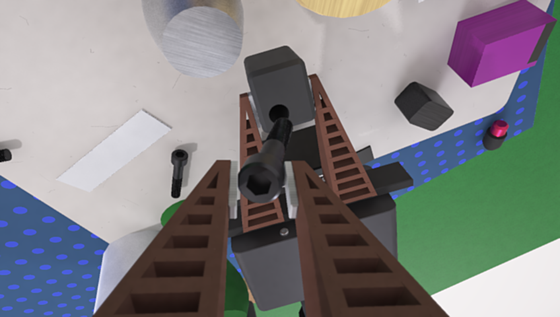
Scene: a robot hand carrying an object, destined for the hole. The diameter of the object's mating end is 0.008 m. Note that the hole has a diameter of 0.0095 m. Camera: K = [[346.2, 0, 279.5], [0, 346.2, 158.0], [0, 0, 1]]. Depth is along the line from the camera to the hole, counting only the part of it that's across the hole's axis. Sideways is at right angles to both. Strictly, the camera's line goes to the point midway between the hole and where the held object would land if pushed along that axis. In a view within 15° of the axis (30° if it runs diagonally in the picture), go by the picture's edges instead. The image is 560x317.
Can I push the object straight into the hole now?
No. Tilt the object's back end 13.5° right and 9.0° away from the camera, pivoting on its leading end. Move the object 2 mm away from the camera. Then push it straight in.
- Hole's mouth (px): (279, 114)
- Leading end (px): (283, 126)
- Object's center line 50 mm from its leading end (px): (259, 183)
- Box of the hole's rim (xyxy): [268, 104, 289, 124]
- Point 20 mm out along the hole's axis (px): (285, 130)
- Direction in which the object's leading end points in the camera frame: [0.14, -0.39, 0.91]
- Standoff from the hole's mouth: 21 mm
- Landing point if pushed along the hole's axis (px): (277, 109)
